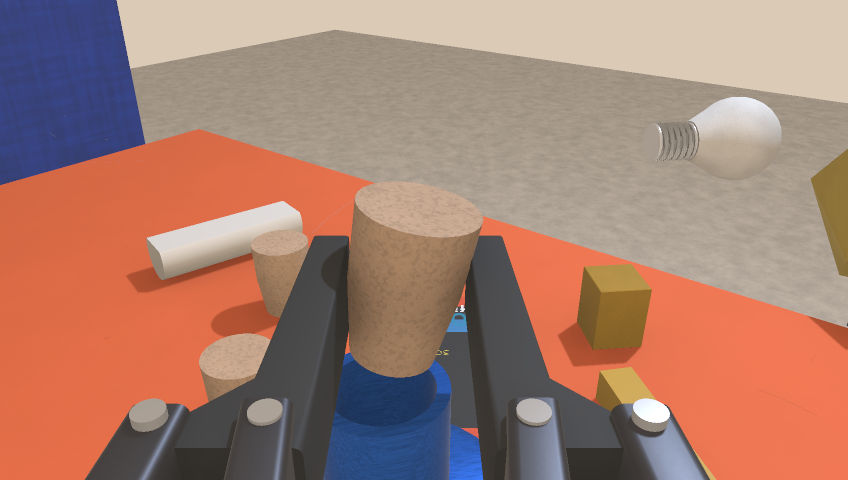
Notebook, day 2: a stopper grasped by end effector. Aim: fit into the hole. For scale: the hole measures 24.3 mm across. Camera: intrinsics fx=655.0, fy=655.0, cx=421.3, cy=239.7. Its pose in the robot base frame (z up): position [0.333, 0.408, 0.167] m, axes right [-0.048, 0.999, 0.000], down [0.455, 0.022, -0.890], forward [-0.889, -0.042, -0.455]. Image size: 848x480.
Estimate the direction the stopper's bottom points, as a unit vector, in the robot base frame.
[0.02, -0.18, -0.98]
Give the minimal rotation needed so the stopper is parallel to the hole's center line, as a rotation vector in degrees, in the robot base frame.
[10, 1, 0]
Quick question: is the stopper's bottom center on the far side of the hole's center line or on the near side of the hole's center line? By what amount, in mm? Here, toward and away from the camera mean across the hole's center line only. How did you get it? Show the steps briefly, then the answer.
Bottom at [392, 349], hole at [382, 387]
Gap along the axis ≈ 10.1 mm
Pushed straight in, it lands at [393, 386]
Its miss has a component of 0.3 px to the far side
Scale that way ≈ 2.95 px/mm
Offset = 0.3 / 2.95 = 0.1 mm
Final answer: 0.1 mm to the far side
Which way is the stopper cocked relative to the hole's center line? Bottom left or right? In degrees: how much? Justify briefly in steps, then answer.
Bottom at [392, 349]
30 mm back along its center line: [416, 224]
If it were straight, that would be at [388, 223]
The difference has a component of 27.3 px right
At about 5.15 px/mm, that's 27.3 / 5.15 = 5.3 mm
Its top leans asin(5.3 / 30) = 10° that way, so its bottom points left
Final answer: 10 degrees left
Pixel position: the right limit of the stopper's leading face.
[434, 354]
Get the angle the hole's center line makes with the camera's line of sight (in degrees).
50
